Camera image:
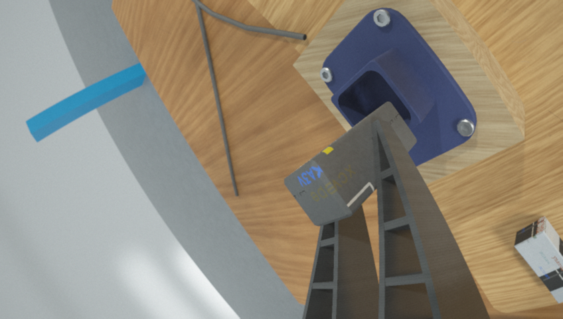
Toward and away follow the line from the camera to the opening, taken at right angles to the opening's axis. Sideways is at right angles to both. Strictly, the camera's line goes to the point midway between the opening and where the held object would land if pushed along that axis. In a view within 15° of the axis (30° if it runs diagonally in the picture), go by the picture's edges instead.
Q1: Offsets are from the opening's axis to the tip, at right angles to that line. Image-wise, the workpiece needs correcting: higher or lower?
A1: Higher
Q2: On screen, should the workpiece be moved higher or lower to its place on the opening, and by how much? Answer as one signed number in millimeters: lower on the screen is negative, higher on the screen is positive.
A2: +8.5 mm
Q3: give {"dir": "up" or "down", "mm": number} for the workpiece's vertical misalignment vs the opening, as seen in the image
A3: {"dir": "down", "mm": 8.5}
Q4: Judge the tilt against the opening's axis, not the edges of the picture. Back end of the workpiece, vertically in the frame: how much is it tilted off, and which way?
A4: 2.6°, up
